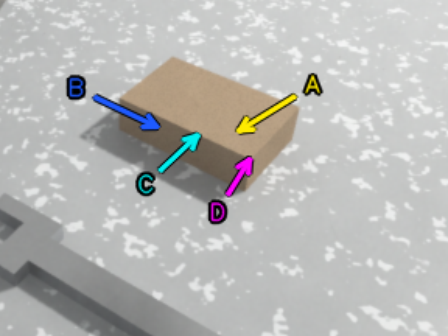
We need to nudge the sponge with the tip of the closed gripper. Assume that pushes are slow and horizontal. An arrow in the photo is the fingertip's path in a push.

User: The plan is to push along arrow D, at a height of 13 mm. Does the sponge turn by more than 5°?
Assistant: Yes
